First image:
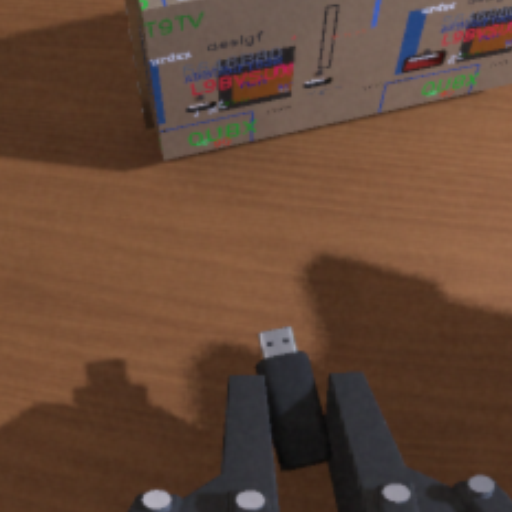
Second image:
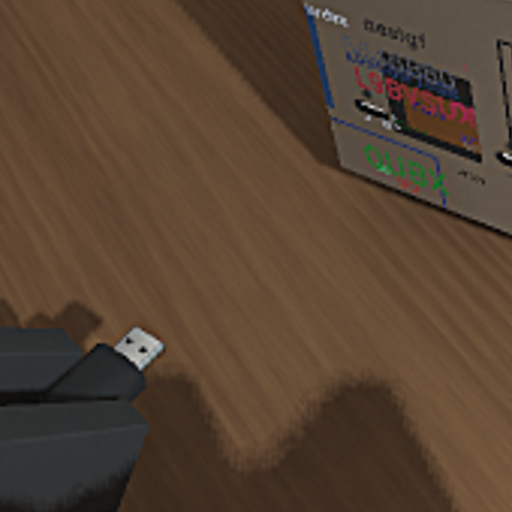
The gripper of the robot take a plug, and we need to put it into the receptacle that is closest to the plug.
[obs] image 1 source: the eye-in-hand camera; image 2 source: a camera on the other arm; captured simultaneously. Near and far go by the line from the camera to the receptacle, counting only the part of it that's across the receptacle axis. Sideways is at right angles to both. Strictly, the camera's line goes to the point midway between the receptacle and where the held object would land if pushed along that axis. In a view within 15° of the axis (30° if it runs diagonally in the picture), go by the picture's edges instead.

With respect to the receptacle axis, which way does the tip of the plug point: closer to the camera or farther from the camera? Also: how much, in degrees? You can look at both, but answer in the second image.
3° closer
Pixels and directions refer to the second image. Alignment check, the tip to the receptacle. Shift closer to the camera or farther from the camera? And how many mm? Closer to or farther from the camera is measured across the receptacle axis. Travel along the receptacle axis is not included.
0.2 mm farther
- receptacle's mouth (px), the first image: [201, 107]
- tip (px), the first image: [274, 330]
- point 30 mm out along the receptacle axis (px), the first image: [229, 196]
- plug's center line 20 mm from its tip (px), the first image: [294, 413]
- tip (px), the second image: [150, 337]
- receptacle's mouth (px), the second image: [371, 109]
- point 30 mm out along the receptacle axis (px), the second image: [278, 203]
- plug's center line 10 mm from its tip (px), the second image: [111, 375]
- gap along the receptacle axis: 67.4 mm
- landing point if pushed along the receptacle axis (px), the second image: [374, 112]
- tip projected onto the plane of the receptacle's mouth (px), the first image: [203, 107]
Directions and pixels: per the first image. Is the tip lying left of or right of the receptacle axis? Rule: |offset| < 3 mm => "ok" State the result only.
ok
